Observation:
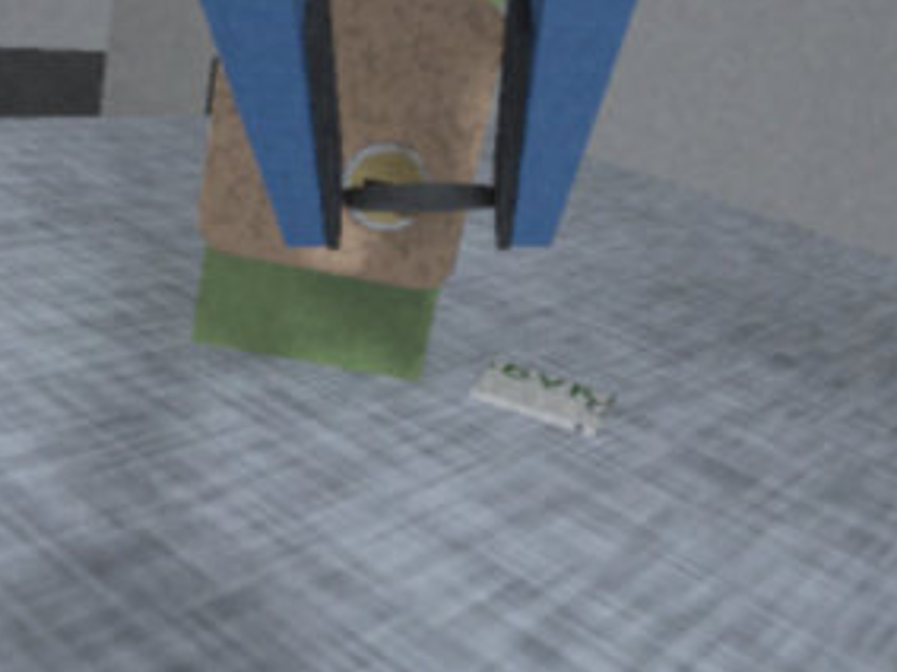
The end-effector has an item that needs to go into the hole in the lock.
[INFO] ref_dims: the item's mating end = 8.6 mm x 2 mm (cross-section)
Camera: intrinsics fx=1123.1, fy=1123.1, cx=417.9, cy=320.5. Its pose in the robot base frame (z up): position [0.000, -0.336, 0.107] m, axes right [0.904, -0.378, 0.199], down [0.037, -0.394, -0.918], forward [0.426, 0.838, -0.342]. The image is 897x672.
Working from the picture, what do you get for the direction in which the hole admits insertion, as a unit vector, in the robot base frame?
[0.37, 0.93, 0.00]
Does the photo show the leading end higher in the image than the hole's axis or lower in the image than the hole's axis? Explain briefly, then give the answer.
Leading end at [407, 212], hole at [386, 188]
Gap along the axis ≈ 7.4 mm
Pushed straight in, it lands at [407, 203]
Its miss has a component of 15.0 px toward the bottom of the picture
Scale that way ≈ 4.98 px/mm
Offset = 15.0 / 4.98 = 3.0 mm
Final answer: lower
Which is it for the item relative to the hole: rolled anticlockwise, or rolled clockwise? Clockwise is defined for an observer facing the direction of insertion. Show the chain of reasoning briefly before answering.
Across its leading end, its midline runs from [400, 213] to [414, 212]
Matched to the hole, that would run from [400, 211] to [414, 214]
So it's rolled about 12° anticlockwise
Final answer: anticlockwise
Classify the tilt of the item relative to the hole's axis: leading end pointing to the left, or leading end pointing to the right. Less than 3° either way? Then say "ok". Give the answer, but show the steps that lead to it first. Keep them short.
Leading end at [407, 212]
50 mm back along its center line: [421, 194]
If it were straight, that would be at [410, 301]
The difference has a component of 11.0 px to the right
At about 6.8 px/mm, that's 11.0 / 6.8 = 1.6 mm
Its tail end leans asin(1.6 / 50) = 2° that way, so its leading end points to the left
Final answer: ok
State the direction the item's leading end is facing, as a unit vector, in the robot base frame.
[0.38, 0.87, -0.31]
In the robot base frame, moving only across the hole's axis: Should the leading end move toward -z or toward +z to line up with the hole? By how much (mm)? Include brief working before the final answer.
Move to the right ≈ -4.1 mm, along [0.91, -0.36, 0.20]
Move toward the bottom of the picture ≈ -3.0 mm, along [0.18, -0.07, -0.98]
z: -4.1 × 0.2 + -3.0 × -0.98 = 2.1 mm
Final answer: +z, 2.1 mm
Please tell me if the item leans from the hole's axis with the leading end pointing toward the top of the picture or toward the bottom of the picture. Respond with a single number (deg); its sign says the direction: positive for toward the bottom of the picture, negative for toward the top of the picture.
+18
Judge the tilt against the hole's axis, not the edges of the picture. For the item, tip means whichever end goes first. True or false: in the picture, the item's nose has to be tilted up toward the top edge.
True
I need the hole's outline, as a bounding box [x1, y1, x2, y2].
[361, 177, 410, 199]
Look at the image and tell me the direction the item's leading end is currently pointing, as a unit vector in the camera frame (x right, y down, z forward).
[-0.05, -0.04, 1.00]
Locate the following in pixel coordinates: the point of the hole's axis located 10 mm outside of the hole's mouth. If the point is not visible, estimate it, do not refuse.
[385, 201]
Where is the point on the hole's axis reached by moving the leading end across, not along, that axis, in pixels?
[385, 197]
